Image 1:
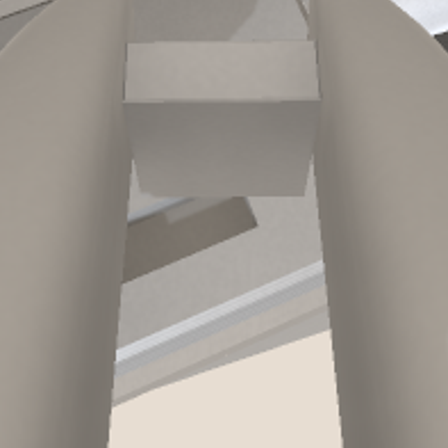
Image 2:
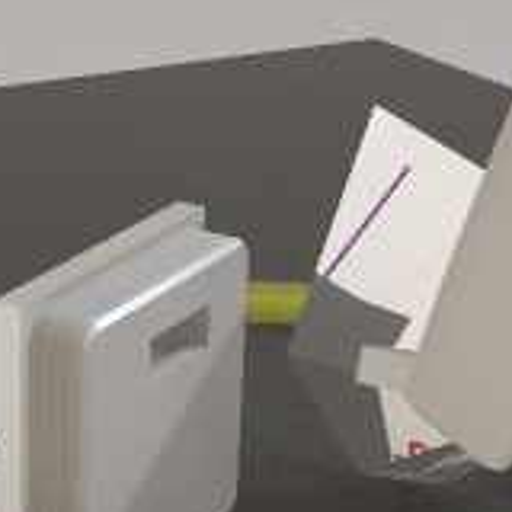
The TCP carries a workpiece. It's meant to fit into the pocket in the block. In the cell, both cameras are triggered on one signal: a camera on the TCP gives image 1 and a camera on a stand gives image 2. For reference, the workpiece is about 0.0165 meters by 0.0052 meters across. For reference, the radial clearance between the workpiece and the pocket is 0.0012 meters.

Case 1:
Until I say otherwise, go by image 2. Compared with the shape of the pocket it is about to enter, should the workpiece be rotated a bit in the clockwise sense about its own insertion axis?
No
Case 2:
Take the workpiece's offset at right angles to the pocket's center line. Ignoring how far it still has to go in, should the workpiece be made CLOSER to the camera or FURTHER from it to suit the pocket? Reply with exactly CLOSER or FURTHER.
FURTHER
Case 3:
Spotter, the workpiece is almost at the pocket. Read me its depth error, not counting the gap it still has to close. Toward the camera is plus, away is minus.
+7 mm
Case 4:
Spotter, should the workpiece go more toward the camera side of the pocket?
No
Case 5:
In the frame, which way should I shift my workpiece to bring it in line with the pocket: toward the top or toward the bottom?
bottom
